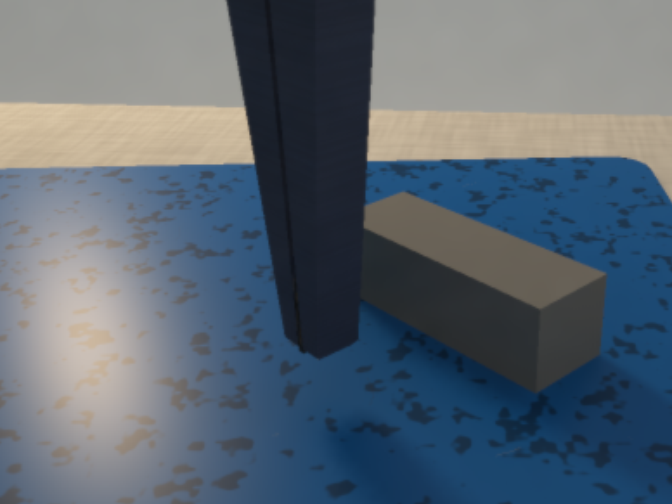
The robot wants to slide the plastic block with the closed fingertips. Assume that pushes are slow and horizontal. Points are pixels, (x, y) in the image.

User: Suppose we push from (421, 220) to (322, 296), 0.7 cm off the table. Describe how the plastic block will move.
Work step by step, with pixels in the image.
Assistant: In the image, it goes mostly left.
The center of mass is at (462, 281). Projected to the push's height, it's at (462, 301).
The push's line passes above the center of mass.
Pushing left, above the center of mass, turns it counterclockwise.
Answer: It slides, and turns counterclockwise by about 50° (seen from above).
